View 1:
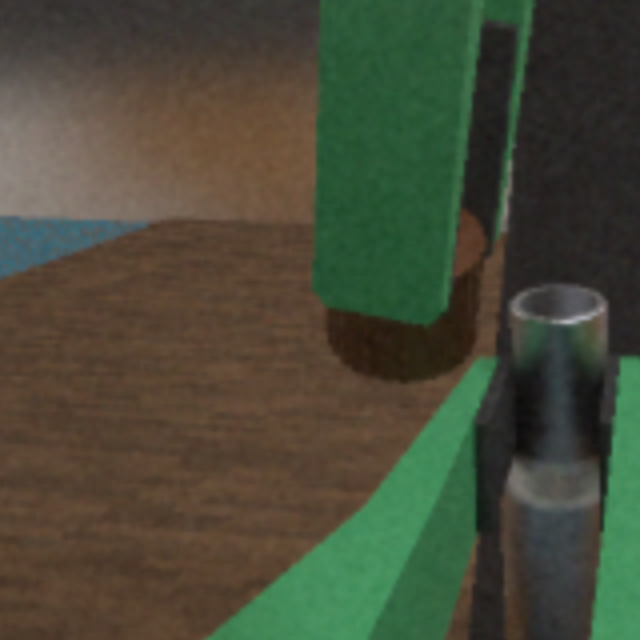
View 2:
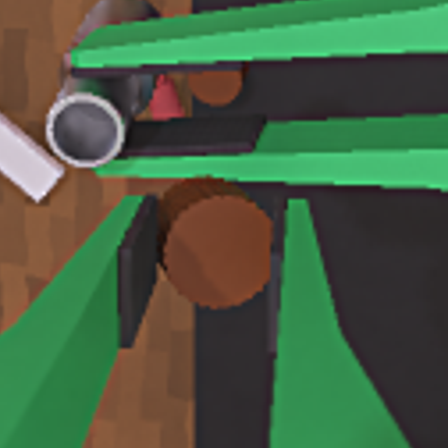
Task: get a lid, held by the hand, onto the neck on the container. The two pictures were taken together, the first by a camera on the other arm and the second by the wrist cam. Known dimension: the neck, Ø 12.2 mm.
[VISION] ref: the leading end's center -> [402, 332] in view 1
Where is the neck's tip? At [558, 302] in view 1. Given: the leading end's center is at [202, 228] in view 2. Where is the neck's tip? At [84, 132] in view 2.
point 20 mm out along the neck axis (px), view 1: [554, 150]
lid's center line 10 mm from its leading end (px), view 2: [216, 245]
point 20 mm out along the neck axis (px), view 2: [63, 183]
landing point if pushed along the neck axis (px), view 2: [203, 220]
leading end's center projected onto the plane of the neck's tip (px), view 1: [404, 355]
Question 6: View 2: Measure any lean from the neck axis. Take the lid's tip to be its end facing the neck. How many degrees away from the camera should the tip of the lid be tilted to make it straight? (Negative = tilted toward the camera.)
-14°
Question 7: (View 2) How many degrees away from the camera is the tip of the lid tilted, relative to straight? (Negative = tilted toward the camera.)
14°
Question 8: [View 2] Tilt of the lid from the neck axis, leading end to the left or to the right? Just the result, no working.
left
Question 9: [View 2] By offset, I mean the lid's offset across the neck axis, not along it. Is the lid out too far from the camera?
Yes
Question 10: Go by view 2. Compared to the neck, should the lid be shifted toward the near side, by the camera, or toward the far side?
Toward the near side, 9.4 mm.
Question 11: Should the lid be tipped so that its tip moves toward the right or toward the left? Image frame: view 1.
Its tip should move toward the right.
